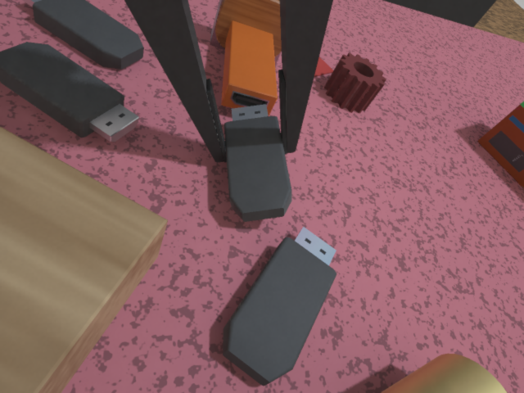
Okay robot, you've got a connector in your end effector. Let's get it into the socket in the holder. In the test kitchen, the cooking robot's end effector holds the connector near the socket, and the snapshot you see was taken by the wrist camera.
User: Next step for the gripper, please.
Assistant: Swing the connector's tail end 5° left and 2° closer to the camera, pivoting on its tip. Roll it 24° clockwise, as seen from its tail end. Then slide it straight in.
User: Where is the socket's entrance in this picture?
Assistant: (249, 101)
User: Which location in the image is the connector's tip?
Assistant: (249, 110)
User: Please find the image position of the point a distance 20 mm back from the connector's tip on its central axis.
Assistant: (254, 147)
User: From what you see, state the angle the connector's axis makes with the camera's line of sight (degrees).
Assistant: 43
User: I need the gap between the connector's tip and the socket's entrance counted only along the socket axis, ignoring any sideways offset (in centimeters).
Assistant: 0.5
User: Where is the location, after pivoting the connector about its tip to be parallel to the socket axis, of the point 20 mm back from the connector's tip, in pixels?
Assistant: (249, 145)
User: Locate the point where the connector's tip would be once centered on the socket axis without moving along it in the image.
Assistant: (249, 110)
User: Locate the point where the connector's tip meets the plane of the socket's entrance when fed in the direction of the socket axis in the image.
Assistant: (249, 101)
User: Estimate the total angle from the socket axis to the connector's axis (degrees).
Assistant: 6
